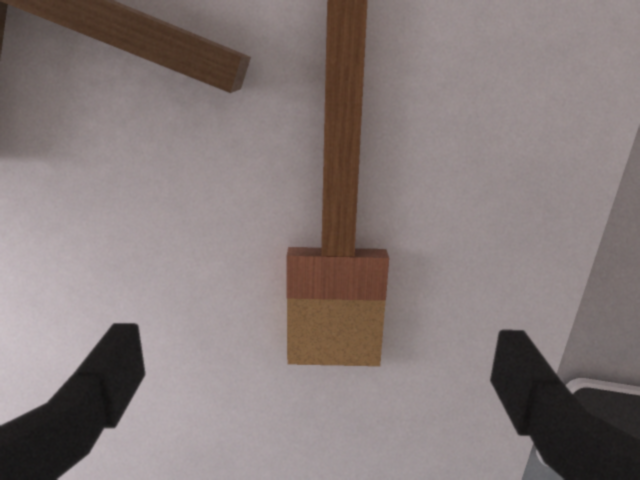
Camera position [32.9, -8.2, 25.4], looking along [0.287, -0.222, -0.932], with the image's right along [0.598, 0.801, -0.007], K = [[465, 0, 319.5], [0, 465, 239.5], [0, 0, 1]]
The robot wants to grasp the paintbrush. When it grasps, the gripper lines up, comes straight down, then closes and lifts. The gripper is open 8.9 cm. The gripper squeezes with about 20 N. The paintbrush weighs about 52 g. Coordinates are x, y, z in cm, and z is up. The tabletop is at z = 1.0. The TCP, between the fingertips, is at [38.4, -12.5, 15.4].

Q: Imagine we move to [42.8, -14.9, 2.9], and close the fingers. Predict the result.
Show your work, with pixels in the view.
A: Open fingertips: [252, 293] and [416, 296]
Their height above the table: 1.9 cm
Way in: clear.
Between the pads: nothing. They close 0.6 cm short of it.
Answer: The fingers miss it, and close on air.

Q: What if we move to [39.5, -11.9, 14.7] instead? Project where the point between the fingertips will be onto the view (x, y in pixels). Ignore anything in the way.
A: [357, 354]

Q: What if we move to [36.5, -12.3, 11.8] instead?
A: [287, 242]
